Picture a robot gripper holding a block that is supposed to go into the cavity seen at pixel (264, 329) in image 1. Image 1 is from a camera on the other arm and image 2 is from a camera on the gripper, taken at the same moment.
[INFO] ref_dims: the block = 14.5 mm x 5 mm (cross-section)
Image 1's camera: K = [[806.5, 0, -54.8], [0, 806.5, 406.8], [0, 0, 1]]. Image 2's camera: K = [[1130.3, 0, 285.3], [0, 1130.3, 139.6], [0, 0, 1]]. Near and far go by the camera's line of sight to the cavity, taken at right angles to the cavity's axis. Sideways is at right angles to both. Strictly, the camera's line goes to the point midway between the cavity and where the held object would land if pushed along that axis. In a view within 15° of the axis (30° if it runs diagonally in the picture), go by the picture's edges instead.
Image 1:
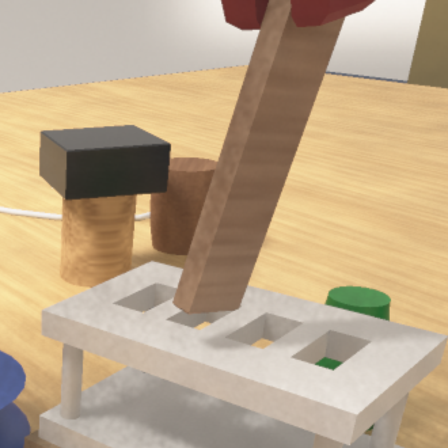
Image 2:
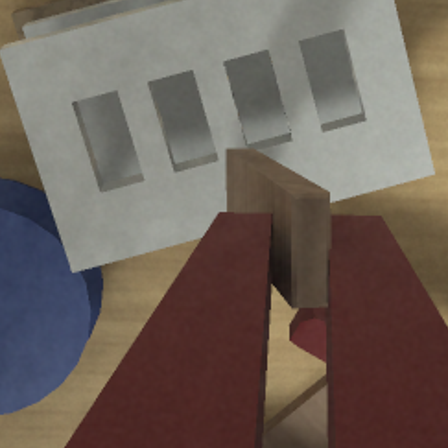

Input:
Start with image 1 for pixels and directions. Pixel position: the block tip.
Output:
[205, 308]

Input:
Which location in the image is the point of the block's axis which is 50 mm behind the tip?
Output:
[293, 52]

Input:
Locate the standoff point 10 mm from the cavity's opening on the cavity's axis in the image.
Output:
[272, 286]

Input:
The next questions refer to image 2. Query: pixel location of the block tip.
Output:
[239, 187]

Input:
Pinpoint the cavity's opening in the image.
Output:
[258, 101]

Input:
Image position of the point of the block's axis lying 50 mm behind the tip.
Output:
[285, 227]

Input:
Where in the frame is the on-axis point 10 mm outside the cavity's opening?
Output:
[261, 113]

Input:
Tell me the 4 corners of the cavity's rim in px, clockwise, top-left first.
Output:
[222, 61], [268, 49], [292, 140], [248, 152]

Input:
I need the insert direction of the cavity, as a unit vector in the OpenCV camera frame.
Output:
[-0.07, -0.24, 0.97]

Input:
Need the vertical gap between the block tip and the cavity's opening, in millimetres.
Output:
7.0 mm

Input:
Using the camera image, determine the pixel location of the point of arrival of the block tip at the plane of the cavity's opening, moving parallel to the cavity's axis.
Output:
[238, 176]

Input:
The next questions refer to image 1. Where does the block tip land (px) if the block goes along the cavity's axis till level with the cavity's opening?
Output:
[201, 339]

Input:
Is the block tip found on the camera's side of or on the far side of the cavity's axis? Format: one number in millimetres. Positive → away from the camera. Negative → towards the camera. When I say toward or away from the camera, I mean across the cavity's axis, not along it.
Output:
-8.5

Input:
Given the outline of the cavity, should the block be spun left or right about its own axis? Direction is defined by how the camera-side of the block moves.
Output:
Right

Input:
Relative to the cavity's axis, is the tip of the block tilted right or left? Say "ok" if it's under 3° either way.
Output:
Left

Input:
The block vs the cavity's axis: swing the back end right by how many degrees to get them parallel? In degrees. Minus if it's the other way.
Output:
-11

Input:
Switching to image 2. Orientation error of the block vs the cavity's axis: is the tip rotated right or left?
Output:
Left

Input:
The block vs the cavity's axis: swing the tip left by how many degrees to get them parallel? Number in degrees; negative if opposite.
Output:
-6

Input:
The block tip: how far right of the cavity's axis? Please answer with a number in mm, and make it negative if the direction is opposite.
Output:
-4.0

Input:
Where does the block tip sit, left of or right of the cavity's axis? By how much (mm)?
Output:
Left, 4.0 mm
